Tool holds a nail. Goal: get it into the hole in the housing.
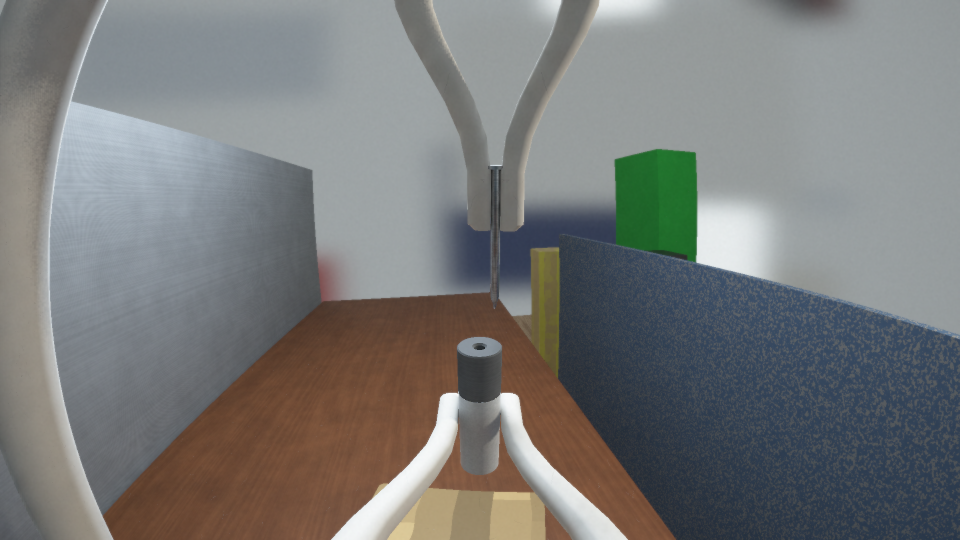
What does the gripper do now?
Shift the nail 4.7 mm left and 10.0 mm to the near side. Then slide it straight in.

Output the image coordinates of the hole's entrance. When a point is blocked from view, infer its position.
[479, 346]

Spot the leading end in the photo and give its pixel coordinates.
[494, 308]

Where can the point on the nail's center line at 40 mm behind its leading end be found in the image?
[495, 185]

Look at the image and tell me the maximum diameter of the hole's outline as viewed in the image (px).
11 px

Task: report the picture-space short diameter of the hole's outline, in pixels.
5 px

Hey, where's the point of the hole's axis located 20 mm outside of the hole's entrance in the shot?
[479, 286]

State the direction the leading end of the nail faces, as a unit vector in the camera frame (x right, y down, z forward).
[0.00, 0.95, 0.30]

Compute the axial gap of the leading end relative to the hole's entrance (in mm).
8.8 mm

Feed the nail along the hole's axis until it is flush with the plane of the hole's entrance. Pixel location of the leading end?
[494, 332]
